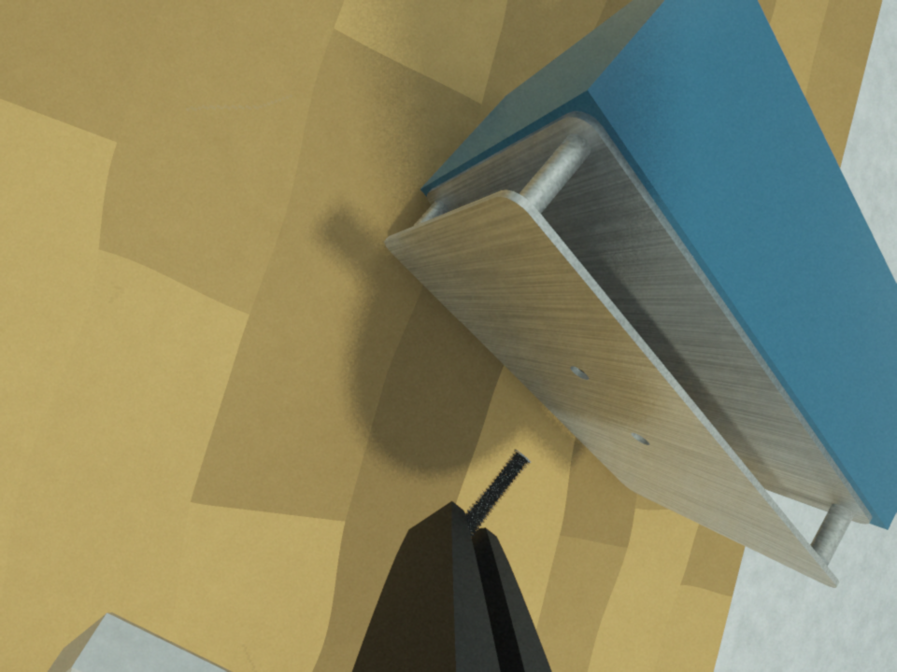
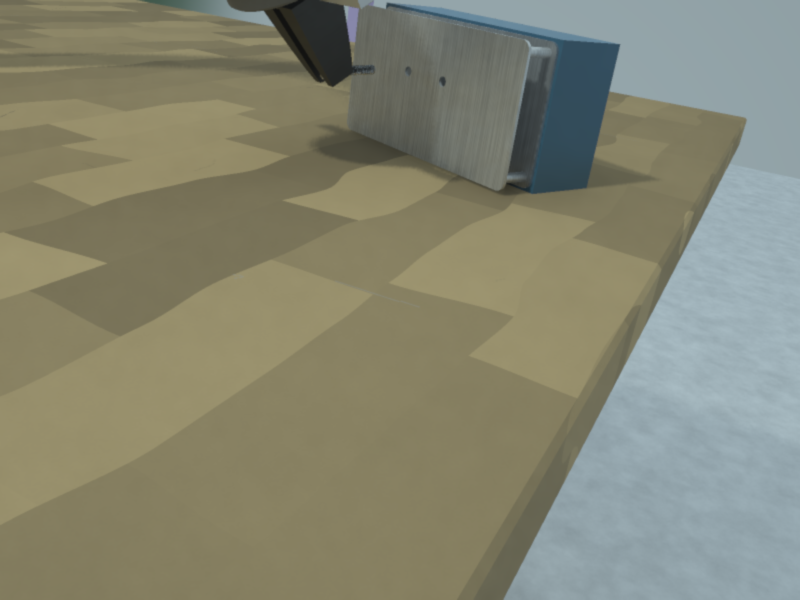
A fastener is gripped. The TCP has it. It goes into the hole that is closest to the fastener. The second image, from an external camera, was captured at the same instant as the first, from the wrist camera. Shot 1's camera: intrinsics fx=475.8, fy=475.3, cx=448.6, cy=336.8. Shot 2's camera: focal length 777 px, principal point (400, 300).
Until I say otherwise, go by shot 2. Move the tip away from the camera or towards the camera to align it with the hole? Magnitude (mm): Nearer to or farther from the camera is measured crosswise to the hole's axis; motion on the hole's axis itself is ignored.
Away, 1 mm
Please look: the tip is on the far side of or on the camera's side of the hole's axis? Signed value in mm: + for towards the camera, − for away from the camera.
1
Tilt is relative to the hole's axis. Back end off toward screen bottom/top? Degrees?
Toward screen bottom, 3°
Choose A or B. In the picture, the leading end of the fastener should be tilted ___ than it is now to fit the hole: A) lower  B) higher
A
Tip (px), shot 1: (523, 455)
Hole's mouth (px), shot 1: (579, 373)
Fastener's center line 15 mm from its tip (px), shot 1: (482, 507)
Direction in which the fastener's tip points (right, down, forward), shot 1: [0.64, -0.75, 0.16]
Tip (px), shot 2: (372, 69)
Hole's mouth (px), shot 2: (408, 71)
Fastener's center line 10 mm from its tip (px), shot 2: (357, 70)
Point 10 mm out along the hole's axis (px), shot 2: (393, 70)
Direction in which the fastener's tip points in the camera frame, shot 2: [0.78, -0.21, 0.58]
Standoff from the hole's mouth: 24 mm
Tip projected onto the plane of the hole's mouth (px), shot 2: (408, 70)
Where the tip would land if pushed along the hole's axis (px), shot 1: (581, 374)
